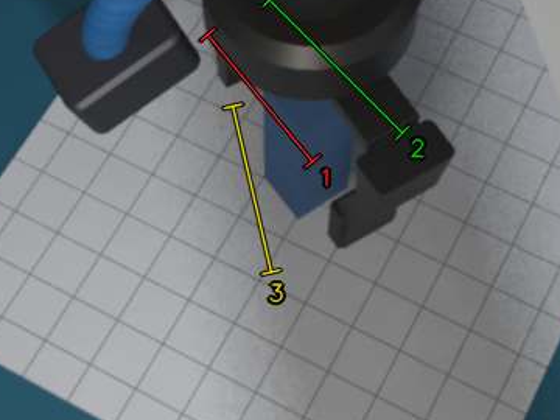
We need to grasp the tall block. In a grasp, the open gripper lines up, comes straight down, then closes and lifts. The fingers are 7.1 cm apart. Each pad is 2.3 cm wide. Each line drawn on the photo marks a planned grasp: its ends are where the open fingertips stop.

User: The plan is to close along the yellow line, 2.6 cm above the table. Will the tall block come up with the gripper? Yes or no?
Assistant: No
